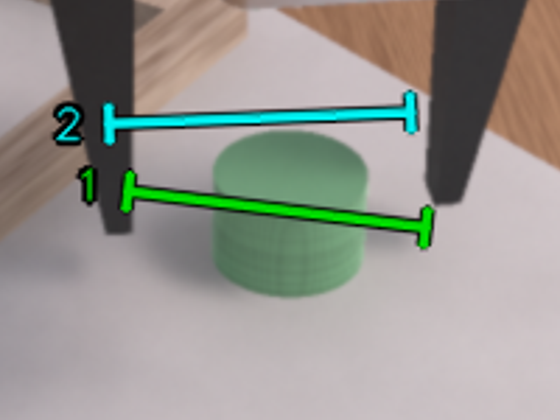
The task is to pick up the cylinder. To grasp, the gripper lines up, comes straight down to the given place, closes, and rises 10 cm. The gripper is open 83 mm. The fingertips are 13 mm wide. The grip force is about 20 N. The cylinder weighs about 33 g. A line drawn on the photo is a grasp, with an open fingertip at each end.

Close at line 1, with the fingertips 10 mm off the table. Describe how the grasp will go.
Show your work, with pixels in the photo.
Open fingertips: [128, 191] and [425, 227]
Way in: clear.
The fingers overlap it by 17 mm from their tips.
Width at the pads: 41 mm
Once gripped, the pads press on it head-on.
Weight: about 33 g
Center of mass: [289, 212], 6 mm horizontally from the middle of where it's gripped
The pads can hold that.
Answer: It's held firmly, and lifts cleanly.
